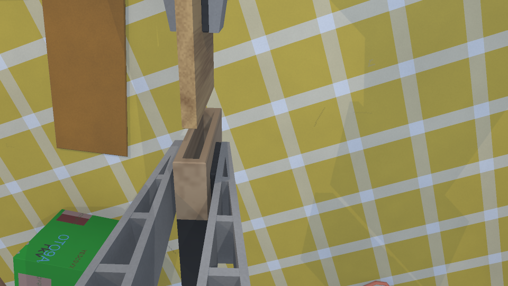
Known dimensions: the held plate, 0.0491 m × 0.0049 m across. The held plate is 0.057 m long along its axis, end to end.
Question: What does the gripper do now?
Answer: It's lined up and straight, so guide it straight in.
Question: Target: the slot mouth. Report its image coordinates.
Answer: (201, 130)
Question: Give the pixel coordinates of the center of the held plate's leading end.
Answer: (200, 104)
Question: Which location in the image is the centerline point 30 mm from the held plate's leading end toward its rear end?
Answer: (198, 24)
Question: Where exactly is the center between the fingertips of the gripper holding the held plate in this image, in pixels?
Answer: (198, 29)
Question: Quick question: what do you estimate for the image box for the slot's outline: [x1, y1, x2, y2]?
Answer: [182, 109, 215, 158]
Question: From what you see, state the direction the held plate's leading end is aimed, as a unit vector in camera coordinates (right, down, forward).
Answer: [-0.03, 0.90, 0.43]
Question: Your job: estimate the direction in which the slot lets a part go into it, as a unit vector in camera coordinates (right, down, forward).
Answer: [-0.03, 0.90, 0.43]
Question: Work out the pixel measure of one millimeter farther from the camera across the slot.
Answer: 1.0
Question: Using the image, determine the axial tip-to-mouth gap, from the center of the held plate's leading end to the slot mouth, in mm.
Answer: 11 mm
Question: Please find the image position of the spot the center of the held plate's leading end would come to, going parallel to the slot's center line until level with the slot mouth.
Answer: (201, 130)
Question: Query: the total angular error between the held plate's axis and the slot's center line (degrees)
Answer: 0 deg
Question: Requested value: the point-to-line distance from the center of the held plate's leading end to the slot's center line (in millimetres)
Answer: 0 mm
